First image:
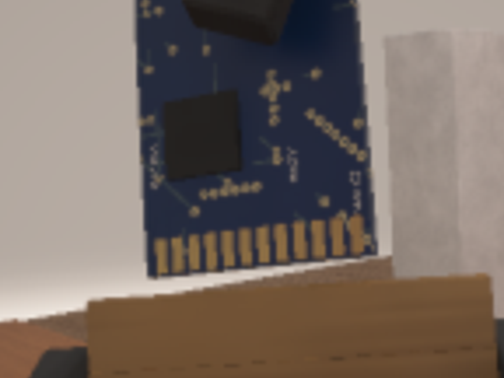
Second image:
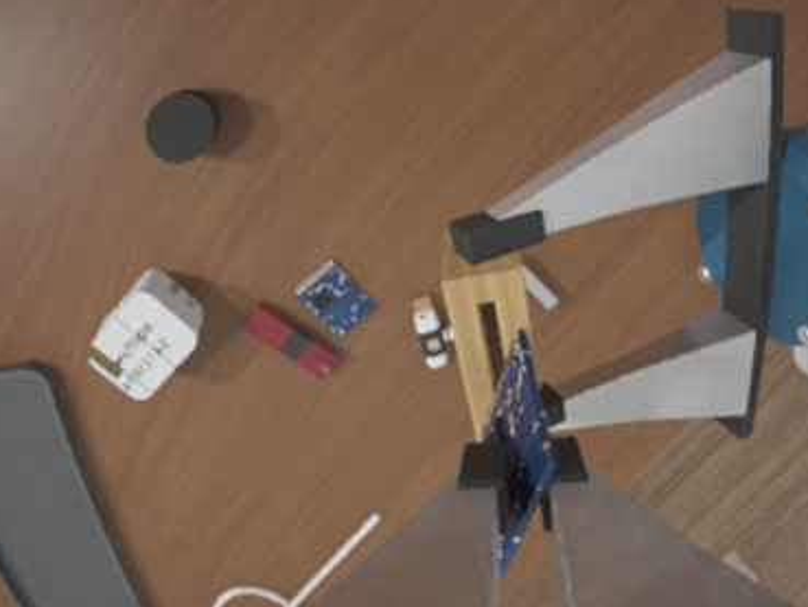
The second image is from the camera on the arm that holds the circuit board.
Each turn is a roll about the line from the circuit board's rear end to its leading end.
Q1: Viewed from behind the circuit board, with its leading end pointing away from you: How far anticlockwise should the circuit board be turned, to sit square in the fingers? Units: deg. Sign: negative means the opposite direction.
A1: 20.2
